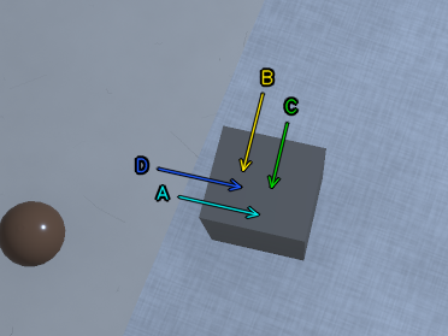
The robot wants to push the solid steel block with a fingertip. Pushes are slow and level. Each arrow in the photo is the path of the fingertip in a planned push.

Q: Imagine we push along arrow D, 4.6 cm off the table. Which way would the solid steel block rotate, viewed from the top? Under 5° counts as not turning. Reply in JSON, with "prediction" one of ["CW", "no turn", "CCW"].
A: {"prediction": "no turn"}

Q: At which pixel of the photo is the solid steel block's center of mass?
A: [265, 196]

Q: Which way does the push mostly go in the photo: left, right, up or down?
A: right
